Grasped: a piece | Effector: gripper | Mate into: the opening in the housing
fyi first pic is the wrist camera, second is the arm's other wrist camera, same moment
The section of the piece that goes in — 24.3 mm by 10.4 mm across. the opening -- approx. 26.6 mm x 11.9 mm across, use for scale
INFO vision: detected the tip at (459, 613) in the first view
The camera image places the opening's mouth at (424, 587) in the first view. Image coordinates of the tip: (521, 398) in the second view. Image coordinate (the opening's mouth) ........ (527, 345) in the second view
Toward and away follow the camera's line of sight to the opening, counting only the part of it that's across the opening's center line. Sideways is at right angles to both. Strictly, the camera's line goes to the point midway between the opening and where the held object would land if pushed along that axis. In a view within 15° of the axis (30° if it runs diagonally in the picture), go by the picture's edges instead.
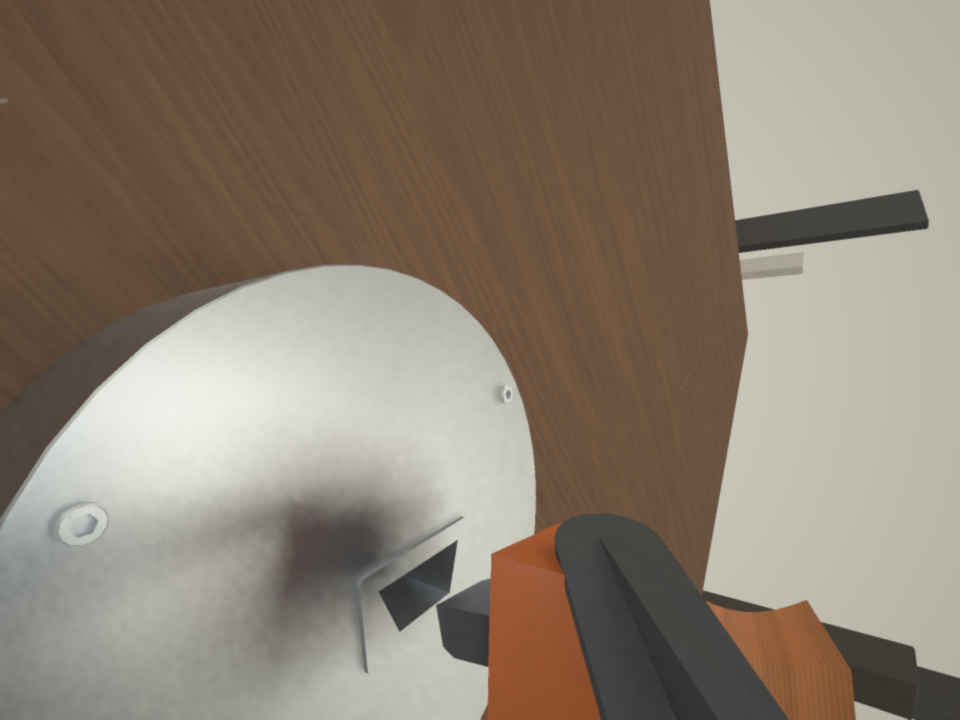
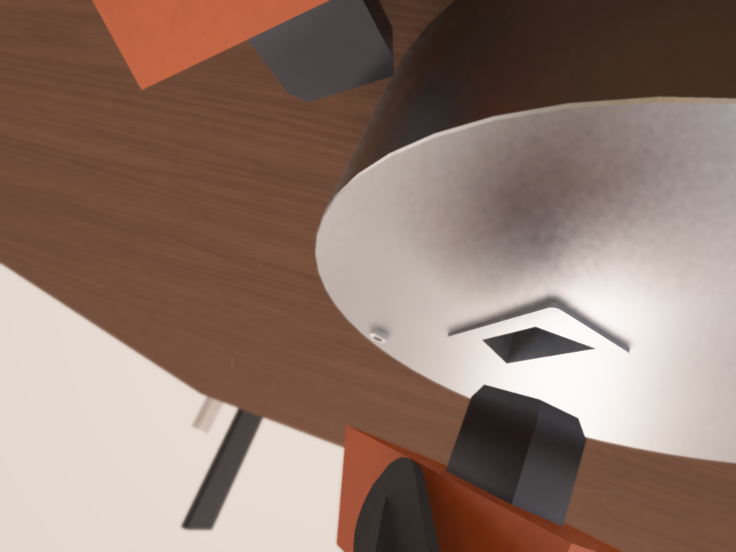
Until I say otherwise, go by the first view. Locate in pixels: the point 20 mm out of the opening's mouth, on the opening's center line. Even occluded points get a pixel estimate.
(493, 614)
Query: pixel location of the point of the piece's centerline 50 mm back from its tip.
(723, 669)
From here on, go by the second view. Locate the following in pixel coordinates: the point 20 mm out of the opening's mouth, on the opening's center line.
(508, 433)
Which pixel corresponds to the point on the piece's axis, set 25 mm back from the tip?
(482, 522)
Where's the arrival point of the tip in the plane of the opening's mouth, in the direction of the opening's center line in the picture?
(533, 342)
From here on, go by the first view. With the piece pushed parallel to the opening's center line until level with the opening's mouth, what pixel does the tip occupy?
(416, 595)
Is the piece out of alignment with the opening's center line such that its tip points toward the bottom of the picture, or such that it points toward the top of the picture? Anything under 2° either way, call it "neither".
down
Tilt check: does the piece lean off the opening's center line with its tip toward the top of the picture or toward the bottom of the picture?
down
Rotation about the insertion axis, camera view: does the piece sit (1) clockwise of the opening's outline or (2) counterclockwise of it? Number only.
1
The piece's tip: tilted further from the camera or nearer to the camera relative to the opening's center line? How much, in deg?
nearer, 7°
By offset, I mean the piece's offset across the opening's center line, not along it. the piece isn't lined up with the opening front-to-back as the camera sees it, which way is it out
forward, toward the camera
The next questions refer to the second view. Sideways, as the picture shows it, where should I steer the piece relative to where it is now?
Further left
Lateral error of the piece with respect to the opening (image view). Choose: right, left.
Right
